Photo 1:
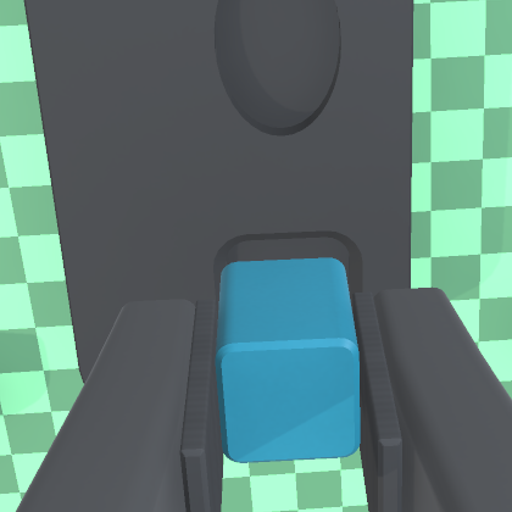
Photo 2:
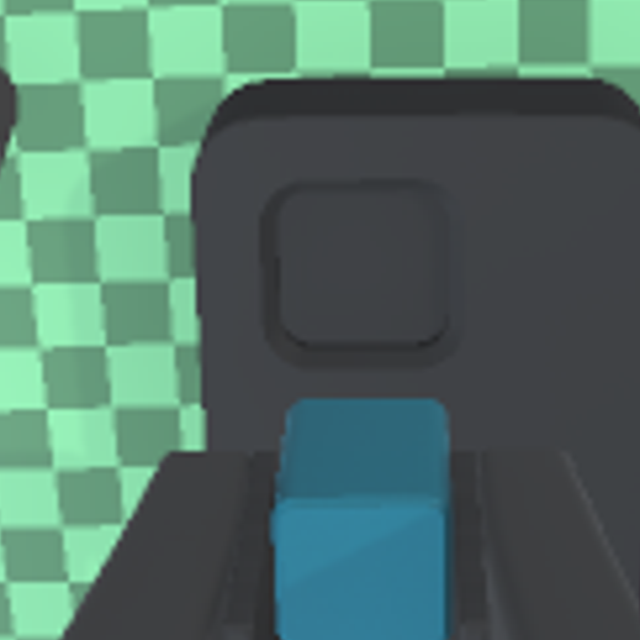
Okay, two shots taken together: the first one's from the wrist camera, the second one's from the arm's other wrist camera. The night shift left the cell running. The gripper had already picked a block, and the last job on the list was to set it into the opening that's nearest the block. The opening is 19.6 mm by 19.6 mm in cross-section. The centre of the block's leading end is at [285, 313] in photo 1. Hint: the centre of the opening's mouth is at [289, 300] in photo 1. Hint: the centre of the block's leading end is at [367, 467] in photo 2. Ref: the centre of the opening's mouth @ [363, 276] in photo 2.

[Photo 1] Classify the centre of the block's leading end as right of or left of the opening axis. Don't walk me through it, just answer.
Left

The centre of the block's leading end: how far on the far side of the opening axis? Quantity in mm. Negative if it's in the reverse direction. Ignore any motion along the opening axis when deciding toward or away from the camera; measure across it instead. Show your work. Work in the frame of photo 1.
Photo 1: leading end at [285, 313], opening at [289, 300]
Photo 2: leading end at [367, 467], opening at [363, 276]
Let g be the gap along the axis, d the offset away from photo 1's camera, and s the offset to the right in photo 1
s ≈ -0.8 mm
In photo 1 it looks 1.7 mm out along the axis: 0.45 g + 0.89 d = 1.7
In photo 2 it looks 19.6 mm out along the axis: 0.35 g - 0.94 d + 0.07 s = 19.6
Solving: g = 26.0 mm, d = -11.2 mm
So: -11.2

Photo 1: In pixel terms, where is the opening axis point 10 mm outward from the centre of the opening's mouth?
[291, 330]

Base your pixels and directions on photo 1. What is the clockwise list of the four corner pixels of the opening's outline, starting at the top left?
[223, 246], [350, 240], [352, 351], [231, 356]

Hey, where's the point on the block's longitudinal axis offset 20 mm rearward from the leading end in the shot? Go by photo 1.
[288, 391]

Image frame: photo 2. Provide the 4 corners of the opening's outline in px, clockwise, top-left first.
[274, 196], [449, 194], [449, 354], [280, 355]

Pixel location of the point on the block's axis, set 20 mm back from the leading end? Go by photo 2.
[364, 562]

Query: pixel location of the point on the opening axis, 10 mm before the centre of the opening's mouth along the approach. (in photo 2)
[361, 308]

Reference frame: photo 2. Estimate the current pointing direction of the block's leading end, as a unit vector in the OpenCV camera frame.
[0.01, -0.46, 0.89]

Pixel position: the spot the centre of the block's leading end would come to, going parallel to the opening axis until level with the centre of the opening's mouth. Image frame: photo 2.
[371, 367]

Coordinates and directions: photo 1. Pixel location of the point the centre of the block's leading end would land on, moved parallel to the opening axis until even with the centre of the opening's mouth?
[281, 234]
